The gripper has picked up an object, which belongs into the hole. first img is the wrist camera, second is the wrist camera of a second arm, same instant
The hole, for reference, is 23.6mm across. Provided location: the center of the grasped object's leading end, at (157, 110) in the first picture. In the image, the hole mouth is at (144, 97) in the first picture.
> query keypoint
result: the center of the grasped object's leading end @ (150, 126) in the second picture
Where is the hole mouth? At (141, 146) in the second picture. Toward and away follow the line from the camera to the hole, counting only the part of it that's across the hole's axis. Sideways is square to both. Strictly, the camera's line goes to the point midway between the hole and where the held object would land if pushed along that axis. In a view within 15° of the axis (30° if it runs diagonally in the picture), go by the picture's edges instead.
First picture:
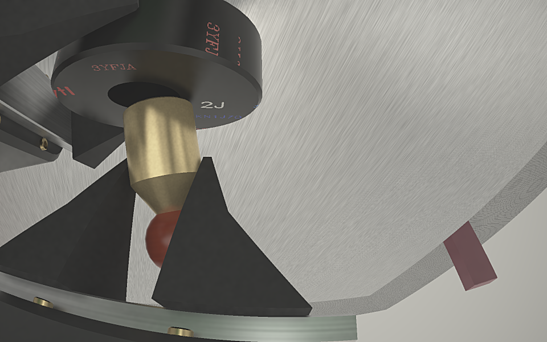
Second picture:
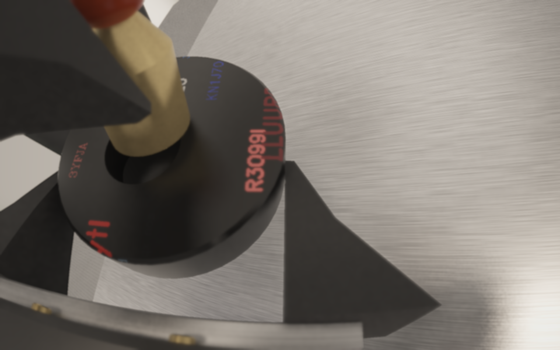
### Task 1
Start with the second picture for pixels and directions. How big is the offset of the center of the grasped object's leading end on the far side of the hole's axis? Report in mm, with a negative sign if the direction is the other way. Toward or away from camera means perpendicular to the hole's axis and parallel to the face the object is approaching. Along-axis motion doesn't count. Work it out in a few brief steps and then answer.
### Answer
The second picture: leading end at (150, 126), hole at (141, 146)
The first picture: leading end at (157, 110), hole at (144, 97)
Let g be the gap along the axis, d the offset away from the second picture's camera, and s the offset to the right in the second picture
s ≈ 5.1 mm
In the second picture it looks 2.9 mm out along the axis: 0.66 g + 0.75 d - 0.03 s = 2.9
In the first picture it looks 3.8 mm out along the axis: 0.93 g - 0.29 d + 0.22 s = 3.8
Solving: g = 3.3 mm, d = 1.2 mm
Answer: 1.2
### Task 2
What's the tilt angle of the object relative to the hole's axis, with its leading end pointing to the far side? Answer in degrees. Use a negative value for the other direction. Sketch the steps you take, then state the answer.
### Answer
If it were straight, the object would be seen about 44° from end-on
It's seen about 53° from end-on
Its back end leans 53 - 44 = 9° to the far side, so its leading end points to the near side
Answer: -9
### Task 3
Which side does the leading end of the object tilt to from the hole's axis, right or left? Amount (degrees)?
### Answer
7° left
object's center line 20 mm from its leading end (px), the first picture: (165, 172)
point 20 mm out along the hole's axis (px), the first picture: (138, 160)
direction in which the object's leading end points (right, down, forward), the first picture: [-0.21, -0.97, 0.12]
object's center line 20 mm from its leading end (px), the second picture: (128, 64)
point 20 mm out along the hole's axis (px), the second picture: (110, 98)
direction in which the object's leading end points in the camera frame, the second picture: [0.01, 0.64, 0.77]
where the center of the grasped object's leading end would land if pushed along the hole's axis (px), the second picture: (154, 133)
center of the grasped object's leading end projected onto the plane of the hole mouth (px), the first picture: (158, 101)
